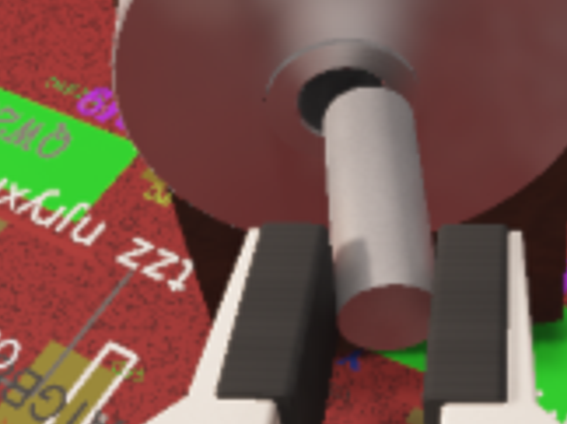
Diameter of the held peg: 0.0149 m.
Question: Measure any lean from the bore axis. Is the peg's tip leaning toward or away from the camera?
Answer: It's leaning away from the camera.

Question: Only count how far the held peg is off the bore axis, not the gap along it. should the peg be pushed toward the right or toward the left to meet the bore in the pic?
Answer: toward the left

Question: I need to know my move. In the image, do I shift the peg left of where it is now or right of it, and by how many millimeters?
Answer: Left of it, 3.9 mm
